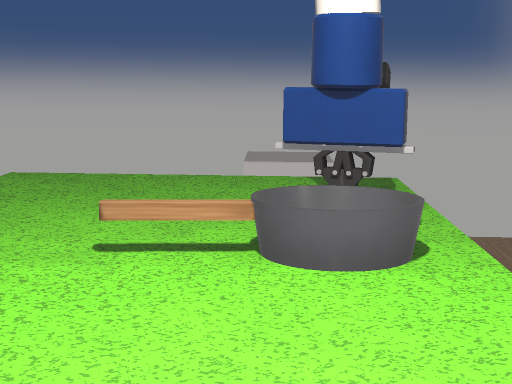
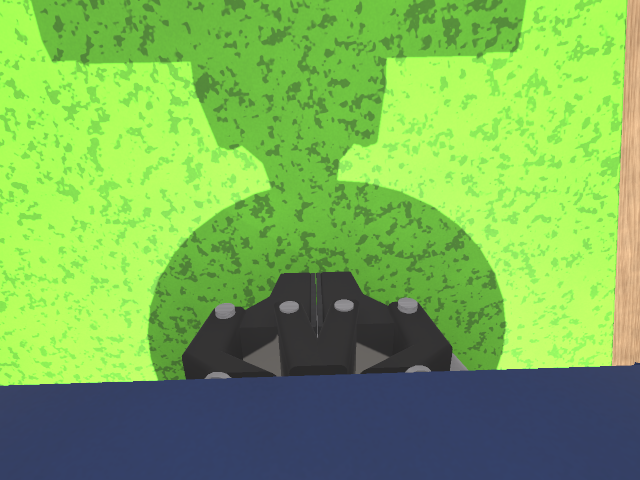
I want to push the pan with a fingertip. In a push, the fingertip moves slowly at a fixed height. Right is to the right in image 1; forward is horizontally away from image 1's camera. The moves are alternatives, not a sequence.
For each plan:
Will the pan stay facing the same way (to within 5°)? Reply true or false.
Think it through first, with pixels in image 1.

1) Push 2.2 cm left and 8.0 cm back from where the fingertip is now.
Center of mass: (325, 233)
Path: (343, 196) to (327, 210)
The line of the push goes through the center of mass.
That leaves almost no lever to turn it.
Answer: true

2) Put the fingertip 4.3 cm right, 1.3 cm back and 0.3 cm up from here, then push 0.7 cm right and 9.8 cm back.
Center of mass: (325, 233)
Path: (391, 195) to (420, 213)
Looking along the push, its line passes 7.2 cm left of the center of mass.
Pushing on the left turns it clockwise.
Answer: false

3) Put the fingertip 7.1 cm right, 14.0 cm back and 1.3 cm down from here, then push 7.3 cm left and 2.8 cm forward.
Center of mass: (325, 233)
Path: (454, 240) to (354, 232)
Looking along the push, its line passes 1.6 cm left of the center of mass.
Pushing on the left turns it clockwise.
Answer: false
